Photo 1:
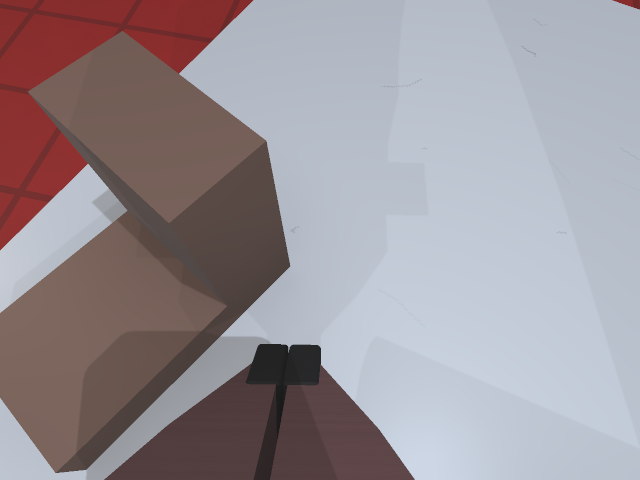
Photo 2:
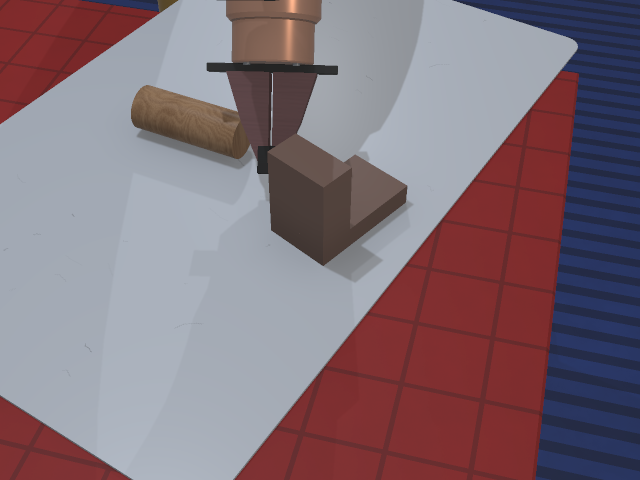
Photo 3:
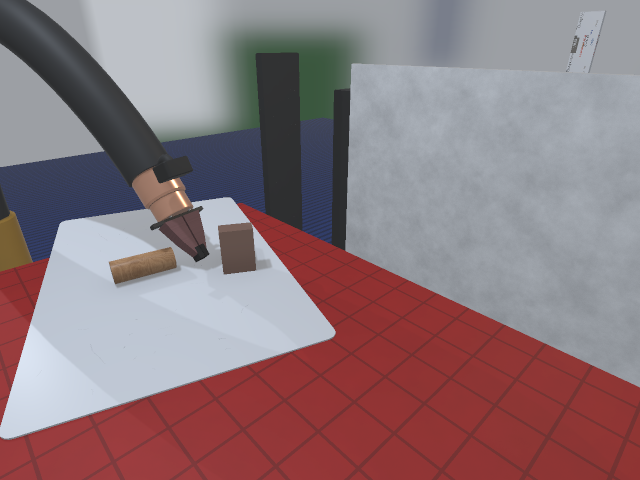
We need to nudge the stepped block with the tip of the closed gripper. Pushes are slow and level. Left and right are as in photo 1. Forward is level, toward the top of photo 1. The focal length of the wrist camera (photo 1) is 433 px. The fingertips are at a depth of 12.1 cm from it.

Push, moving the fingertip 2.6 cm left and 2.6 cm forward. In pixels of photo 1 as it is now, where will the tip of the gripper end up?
(205, 287)

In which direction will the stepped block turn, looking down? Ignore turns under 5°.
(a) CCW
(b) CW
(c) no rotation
c

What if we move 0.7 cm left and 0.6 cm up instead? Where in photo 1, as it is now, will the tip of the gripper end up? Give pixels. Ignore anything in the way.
(260, 373)

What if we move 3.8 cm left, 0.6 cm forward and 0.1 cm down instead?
(157, 356)

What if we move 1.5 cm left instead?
(235, 376)

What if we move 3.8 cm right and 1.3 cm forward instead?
(420, 329)
